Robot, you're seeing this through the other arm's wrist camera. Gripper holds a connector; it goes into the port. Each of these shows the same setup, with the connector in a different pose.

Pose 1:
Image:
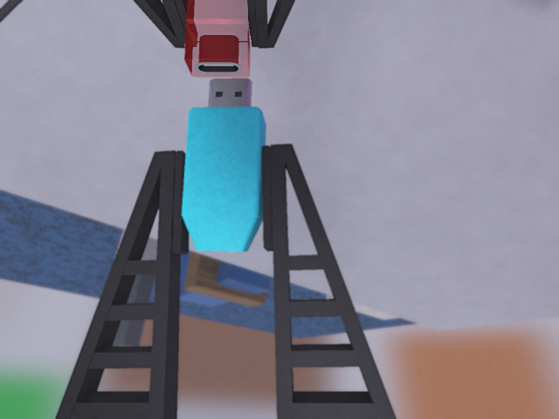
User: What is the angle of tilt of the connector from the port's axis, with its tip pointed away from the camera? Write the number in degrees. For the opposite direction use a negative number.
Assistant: 0
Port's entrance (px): (218, 68)
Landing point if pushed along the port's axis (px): (231, 43)

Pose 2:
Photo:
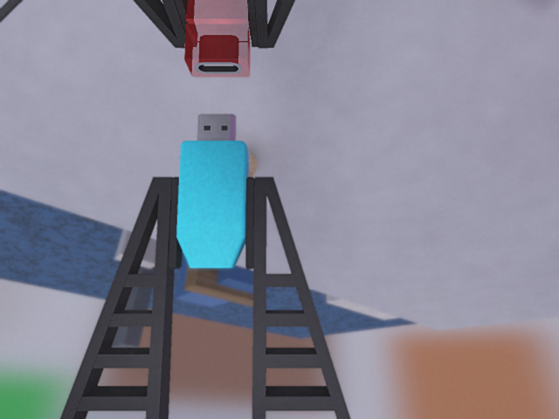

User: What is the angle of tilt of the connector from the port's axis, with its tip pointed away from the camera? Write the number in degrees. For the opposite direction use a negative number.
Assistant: 0
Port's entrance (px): (218, 68)
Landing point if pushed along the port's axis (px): (218, 68)

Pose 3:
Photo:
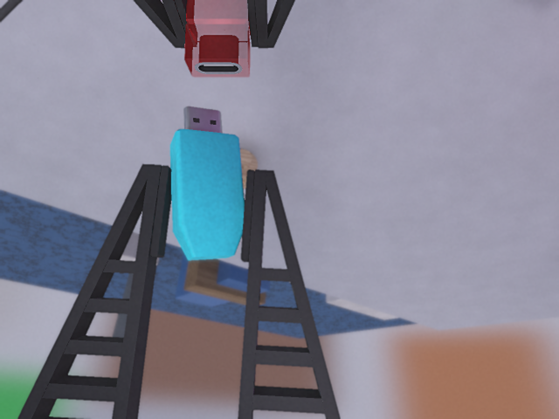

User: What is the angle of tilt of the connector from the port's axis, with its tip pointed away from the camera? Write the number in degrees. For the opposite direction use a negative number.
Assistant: +6
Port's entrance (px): (218, 68)
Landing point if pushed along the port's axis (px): (203, 70)

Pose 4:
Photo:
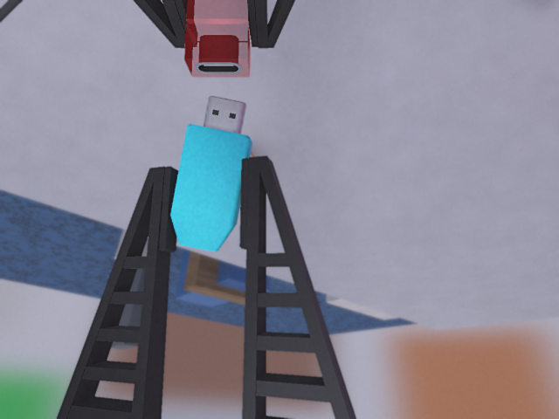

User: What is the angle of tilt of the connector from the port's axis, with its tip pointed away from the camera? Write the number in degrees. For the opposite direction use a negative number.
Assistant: -14
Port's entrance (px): (218, 68)
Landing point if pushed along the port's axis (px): (228, 65)

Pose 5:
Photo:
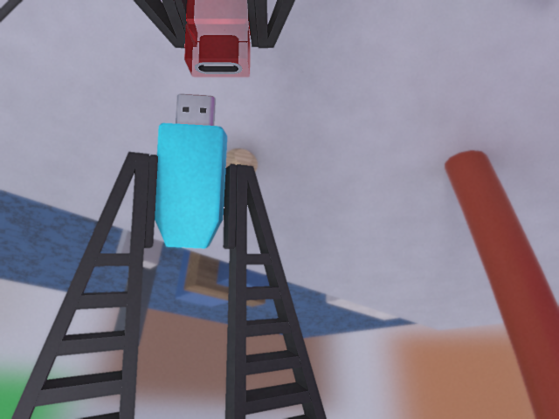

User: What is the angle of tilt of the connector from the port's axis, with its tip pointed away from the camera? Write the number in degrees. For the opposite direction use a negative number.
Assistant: -9
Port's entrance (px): (218, 68)
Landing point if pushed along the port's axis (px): (197, 65)

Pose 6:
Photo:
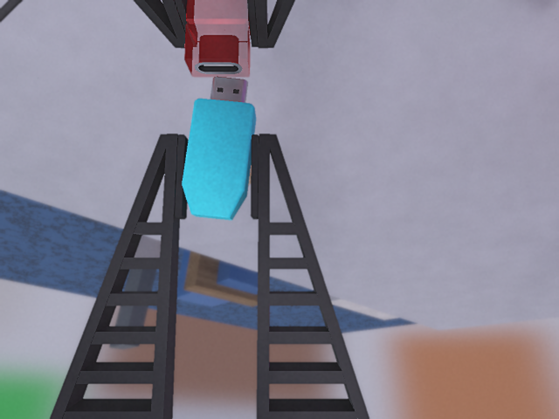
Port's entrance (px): (218, 68)
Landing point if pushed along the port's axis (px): (230, 77)

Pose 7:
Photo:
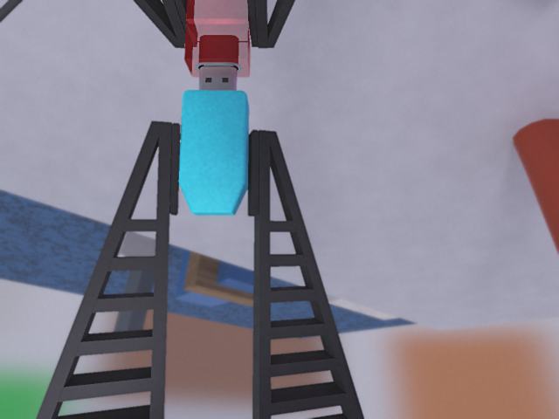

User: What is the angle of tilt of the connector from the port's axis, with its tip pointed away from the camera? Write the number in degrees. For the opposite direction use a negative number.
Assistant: 0
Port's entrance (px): (218, 68)
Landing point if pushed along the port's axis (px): (218, 68)

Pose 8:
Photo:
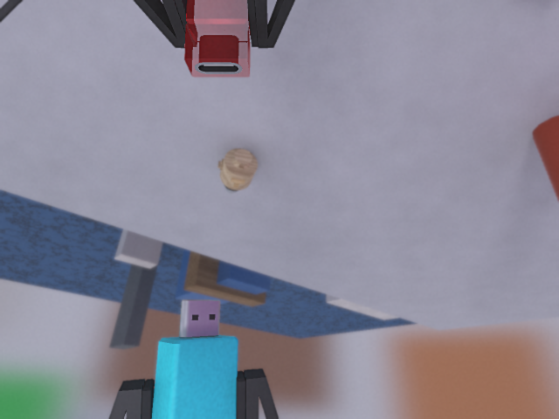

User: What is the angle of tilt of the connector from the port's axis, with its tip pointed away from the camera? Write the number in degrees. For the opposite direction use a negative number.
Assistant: +8
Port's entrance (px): (218, 68)
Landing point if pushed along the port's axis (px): (209, 68)
